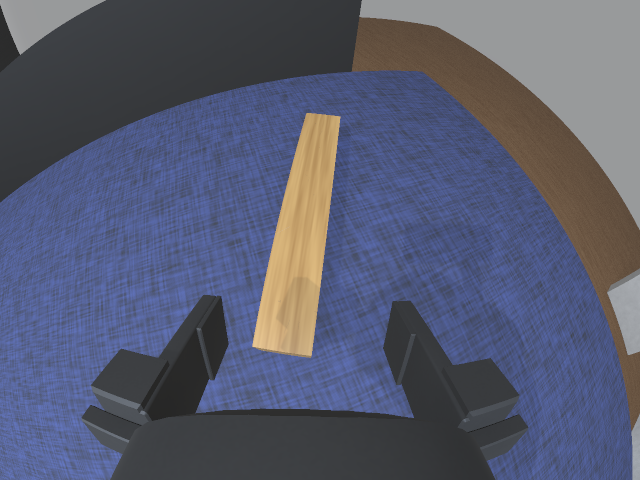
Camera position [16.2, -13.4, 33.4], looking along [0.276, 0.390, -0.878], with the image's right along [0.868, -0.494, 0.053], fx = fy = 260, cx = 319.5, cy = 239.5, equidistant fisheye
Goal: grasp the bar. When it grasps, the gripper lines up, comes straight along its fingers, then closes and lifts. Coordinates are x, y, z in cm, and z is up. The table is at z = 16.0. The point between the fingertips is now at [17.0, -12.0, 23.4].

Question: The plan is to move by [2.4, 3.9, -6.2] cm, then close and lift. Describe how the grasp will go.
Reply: It's held firmly, and lifts cleanly.
